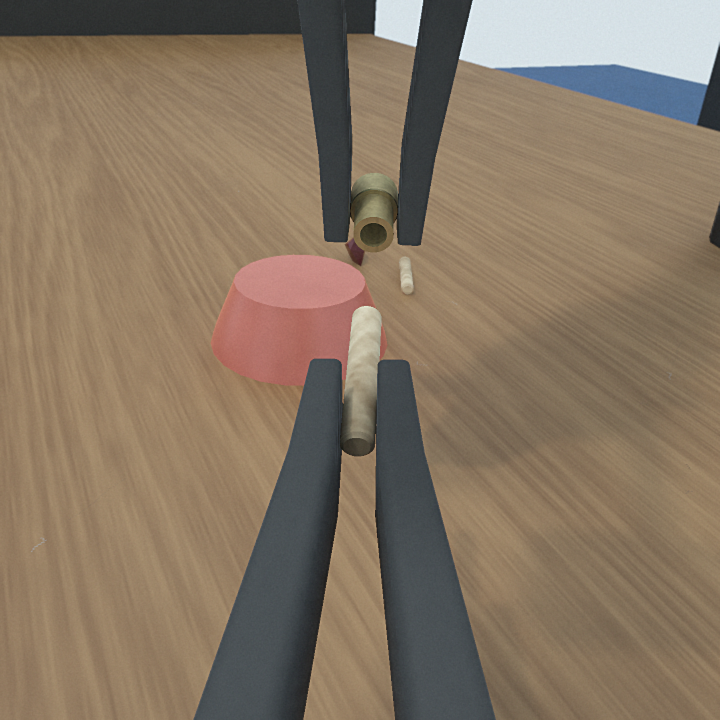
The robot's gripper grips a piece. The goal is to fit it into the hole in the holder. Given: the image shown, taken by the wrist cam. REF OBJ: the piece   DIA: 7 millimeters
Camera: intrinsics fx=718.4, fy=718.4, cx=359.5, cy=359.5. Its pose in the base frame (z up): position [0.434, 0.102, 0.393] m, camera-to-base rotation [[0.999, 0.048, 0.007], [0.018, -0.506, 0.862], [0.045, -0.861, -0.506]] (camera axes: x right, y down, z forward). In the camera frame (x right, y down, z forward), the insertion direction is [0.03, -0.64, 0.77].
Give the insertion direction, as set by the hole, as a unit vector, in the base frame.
[0.00, 0.99, 0.16]

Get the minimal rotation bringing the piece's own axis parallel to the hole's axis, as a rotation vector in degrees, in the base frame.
[0, 0, 2]

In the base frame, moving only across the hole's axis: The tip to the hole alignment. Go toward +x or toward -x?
+x

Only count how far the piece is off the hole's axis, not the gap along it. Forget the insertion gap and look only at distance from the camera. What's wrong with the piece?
Too far from the camera.

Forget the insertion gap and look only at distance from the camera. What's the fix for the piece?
Move it toward the camera.

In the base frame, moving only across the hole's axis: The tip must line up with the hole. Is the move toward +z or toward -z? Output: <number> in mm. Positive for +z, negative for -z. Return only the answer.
3

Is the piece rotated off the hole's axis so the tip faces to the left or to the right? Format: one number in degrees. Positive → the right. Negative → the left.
2

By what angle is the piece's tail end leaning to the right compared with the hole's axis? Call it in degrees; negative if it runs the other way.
-2
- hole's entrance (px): [373, 235]
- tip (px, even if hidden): [367, 315]
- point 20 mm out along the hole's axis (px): [372, 275]
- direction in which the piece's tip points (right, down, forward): [0.05, -0.64, 0.77]
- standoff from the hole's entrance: 33 mm
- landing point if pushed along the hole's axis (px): [369, 244]
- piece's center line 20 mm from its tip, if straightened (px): [365, 370]
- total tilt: 2 deg
